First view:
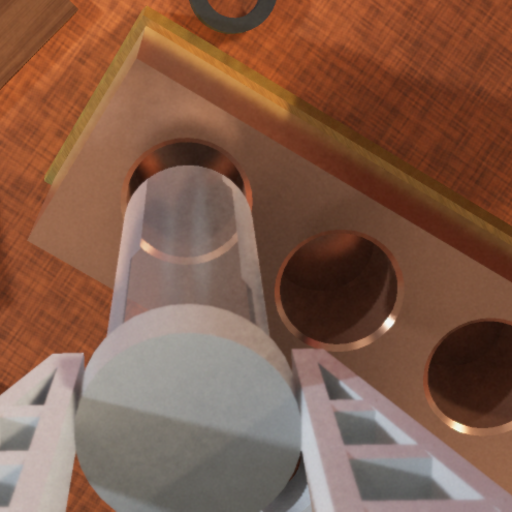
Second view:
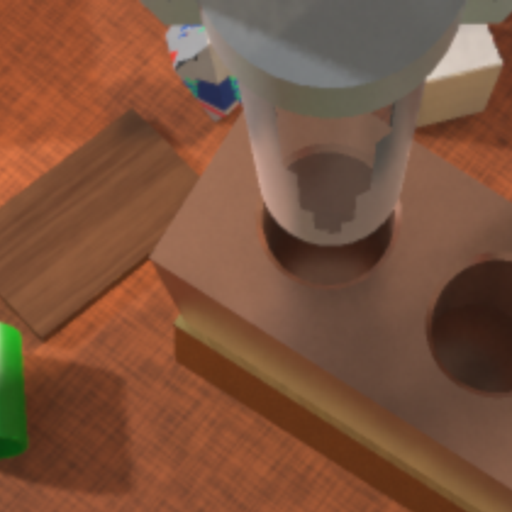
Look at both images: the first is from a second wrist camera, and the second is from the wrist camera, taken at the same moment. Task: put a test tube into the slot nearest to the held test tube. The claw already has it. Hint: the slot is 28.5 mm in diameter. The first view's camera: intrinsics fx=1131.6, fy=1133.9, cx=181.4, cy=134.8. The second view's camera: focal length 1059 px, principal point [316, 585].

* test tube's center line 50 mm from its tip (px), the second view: [331, 63]
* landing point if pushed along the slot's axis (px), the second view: [330, 211]
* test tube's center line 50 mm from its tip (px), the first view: [188, 329]
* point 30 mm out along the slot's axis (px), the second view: [327, 160]
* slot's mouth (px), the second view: [328, 216]
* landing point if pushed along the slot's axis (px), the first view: [188, 197]
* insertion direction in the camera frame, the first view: [0.01, -0.23, 0.97]
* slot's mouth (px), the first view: [186, 202]
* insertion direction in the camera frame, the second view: [0.01, 0.00, 1.00]
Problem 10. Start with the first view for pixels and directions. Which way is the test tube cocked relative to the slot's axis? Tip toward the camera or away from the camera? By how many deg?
toward, 4°
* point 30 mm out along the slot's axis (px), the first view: [185, 243]
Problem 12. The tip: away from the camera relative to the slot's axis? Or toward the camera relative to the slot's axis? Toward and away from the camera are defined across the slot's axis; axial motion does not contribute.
toward
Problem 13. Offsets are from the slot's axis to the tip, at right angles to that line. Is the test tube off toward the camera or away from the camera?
toward the camera
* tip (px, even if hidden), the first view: [188, 224]
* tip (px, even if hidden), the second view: [330, 173]
